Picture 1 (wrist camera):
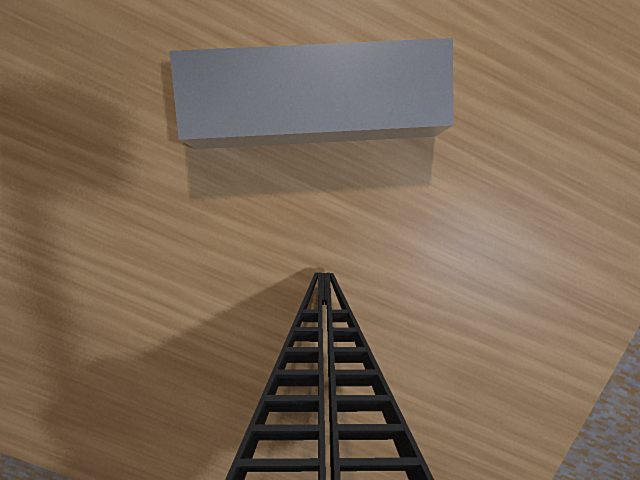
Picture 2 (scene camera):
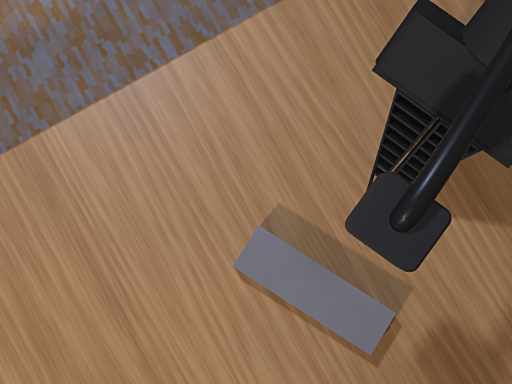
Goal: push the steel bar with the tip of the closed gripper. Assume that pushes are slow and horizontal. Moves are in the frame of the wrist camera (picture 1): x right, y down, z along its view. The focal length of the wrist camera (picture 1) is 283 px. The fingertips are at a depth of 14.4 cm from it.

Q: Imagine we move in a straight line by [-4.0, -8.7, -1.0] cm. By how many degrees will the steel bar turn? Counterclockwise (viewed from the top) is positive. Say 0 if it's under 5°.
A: -21

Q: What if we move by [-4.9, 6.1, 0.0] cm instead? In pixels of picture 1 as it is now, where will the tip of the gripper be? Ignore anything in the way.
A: [227, 395]
